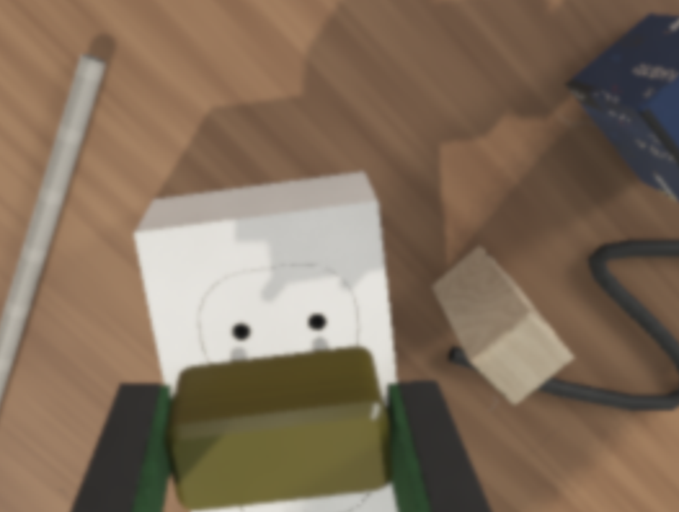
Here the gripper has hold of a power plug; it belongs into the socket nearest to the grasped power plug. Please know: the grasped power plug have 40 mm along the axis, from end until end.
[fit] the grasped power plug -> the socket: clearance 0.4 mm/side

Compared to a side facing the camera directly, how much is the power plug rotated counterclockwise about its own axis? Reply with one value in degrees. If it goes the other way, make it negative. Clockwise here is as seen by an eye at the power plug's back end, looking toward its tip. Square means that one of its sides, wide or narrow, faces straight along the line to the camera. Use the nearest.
7.5
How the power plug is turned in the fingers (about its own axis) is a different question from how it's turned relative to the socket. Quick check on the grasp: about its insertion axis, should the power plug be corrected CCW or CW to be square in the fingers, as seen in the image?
CW
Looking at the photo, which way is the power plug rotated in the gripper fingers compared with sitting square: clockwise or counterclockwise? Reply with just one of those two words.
counterclockwise
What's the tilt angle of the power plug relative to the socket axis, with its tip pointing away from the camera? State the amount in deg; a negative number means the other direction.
-4.8
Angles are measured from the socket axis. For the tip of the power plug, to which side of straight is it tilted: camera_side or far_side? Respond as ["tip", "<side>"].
["tip", "camera_side"]
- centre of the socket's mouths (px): x=279, y=326
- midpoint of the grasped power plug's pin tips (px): x=279, y=348
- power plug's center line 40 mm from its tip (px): x=280, y=465
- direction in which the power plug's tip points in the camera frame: [-0.02, -0.36, 0.93]
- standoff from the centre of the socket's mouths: 11 mm
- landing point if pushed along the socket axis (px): x=279, y=327
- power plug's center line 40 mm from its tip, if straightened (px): x=279, y=449
